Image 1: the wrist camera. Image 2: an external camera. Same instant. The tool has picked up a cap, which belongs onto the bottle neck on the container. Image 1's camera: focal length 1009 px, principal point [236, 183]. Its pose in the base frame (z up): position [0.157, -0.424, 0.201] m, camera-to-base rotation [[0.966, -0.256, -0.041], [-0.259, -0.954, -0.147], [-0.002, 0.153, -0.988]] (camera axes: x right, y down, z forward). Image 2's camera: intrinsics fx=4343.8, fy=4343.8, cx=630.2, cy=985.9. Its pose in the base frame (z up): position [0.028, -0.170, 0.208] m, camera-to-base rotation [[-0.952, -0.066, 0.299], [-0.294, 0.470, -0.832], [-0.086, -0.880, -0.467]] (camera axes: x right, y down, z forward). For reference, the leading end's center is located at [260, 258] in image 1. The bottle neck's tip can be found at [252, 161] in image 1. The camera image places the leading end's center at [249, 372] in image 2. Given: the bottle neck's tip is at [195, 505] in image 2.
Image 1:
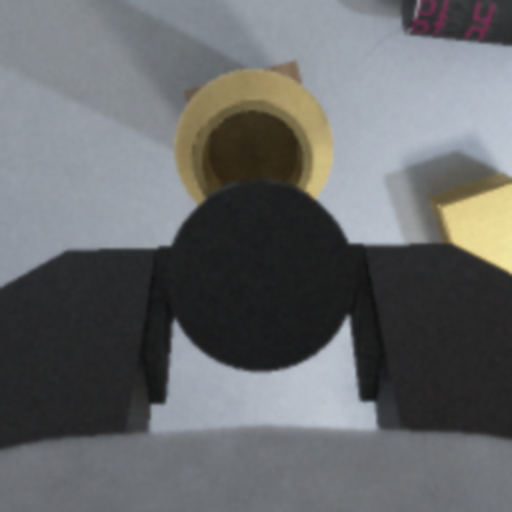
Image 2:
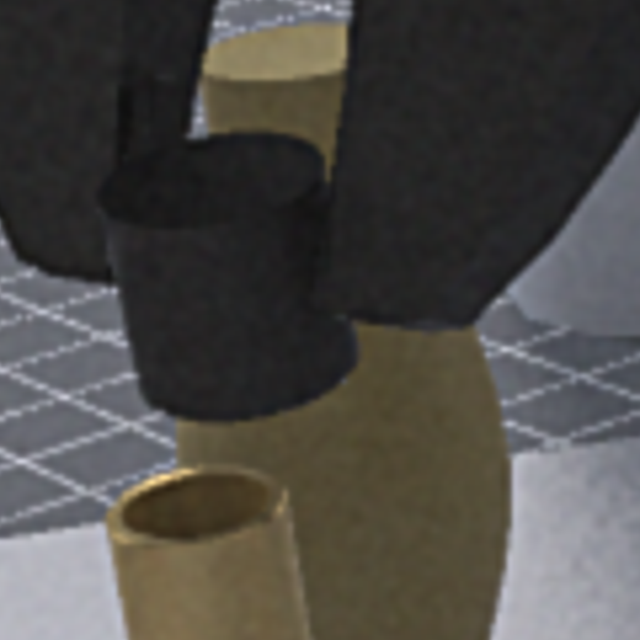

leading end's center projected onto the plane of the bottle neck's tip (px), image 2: [262, 450]
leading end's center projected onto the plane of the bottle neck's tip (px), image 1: [259, 248]
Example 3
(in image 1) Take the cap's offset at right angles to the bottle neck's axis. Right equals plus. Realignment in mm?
-0.8 mm
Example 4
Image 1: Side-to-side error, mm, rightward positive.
0.8 mm
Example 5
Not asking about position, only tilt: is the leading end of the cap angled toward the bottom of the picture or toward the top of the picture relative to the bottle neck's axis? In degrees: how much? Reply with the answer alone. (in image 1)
2.7° down
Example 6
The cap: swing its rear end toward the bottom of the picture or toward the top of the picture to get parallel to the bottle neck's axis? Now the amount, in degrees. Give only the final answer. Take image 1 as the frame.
2.7° down
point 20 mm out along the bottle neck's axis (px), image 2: [149, 246]
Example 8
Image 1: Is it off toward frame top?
No
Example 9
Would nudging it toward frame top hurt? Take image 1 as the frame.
No
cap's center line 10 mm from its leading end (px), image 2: [224, 247]
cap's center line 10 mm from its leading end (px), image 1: [260, 270]
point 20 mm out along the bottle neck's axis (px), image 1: [251, 176]
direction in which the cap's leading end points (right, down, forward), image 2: [0.13, 0.82, 0.56]
